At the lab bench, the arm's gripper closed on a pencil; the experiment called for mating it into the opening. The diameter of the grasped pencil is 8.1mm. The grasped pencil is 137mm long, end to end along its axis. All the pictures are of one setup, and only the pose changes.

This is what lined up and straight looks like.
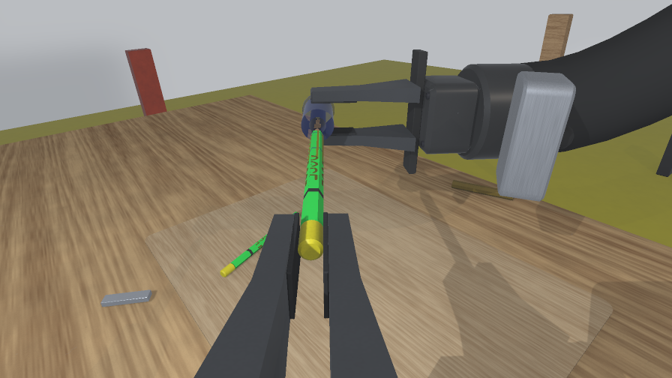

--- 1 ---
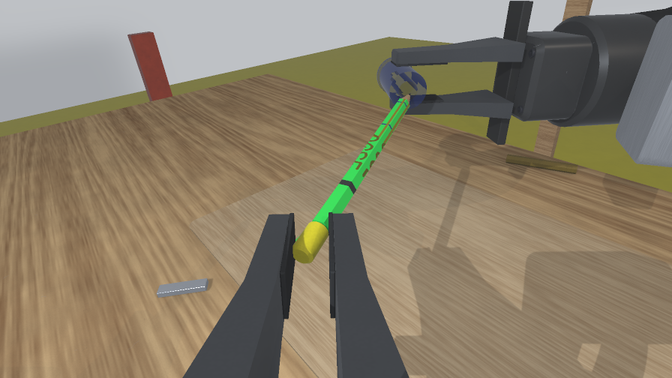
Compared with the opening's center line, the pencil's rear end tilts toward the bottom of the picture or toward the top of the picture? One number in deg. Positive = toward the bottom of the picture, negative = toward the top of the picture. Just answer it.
9

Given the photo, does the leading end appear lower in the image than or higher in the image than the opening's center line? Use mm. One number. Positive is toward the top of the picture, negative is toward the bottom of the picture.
-1.7

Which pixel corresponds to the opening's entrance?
x=408, y=90

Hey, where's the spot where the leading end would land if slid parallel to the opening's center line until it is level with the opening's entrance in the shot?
x=409, y=93

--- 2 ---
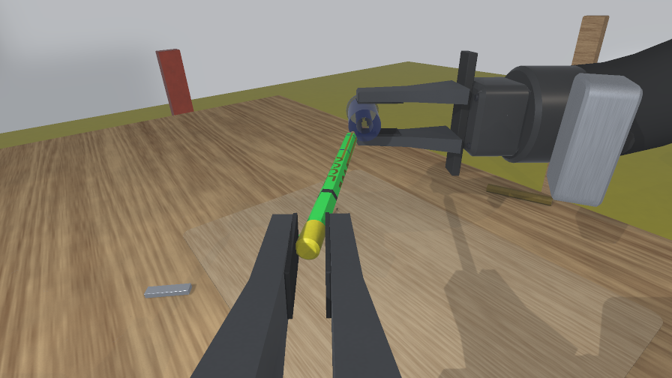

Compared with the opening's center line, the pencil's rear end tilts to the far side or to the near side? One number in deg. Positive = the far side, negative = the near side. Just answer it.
-1

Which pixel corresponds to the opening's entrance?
x=364, y=125

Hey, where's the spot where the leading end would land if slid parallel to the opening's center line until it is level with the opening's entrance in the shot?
x=353, y=127

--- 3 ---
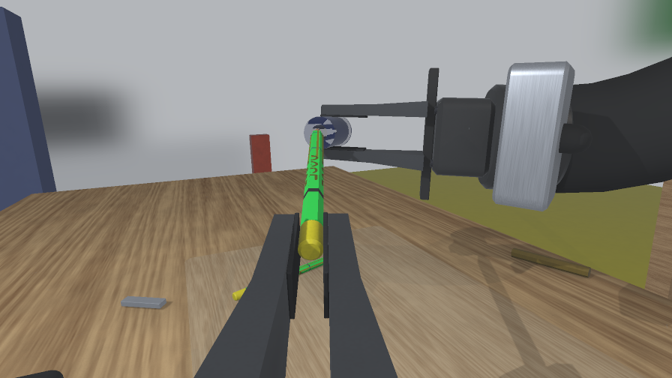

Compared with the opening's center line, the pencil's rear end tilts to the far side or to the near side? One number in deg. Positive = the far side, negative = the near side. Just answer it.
-15

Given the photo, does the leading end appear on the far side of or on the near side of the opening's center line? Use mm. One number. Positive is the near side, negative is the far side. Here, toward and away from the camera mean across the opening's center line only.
1.7

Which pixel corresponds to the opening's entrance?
x=319, y=133

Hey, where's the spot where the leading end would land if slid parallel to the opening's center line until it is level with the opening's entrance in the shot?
x=321, y=128

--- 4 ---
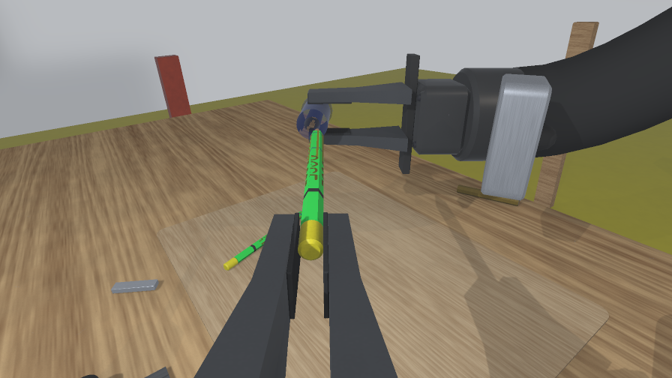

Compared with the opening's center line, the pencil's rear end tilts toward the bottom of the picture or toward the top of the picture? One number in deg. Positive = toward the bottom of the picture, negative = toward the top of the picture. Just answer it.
1

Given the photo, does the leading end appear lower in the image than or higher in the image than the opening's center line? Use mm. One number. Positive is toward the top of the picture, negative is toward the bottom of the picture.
2.4

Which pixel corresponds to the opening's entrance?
x=312, y=124

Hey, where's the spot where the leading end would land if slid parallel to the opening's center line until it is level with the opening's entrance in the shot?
x=319, y=121

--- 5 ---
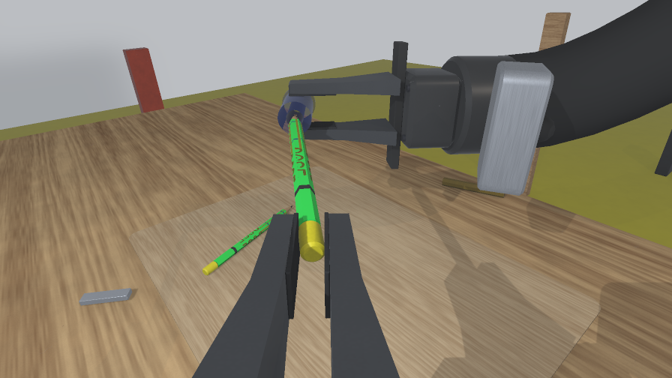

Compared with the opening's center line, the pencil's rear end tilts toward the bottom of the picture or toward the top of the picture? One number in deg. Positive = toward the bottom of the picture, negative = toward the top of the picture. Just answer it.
4

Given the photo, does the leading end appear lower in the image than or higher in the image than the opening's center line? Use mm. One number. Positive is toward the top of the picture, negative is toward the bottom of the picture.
2.8

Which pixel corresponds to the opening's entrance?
x=294, y=118

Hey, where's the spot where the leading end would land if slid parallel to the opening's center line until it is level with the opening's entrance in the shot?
x=294, y=114
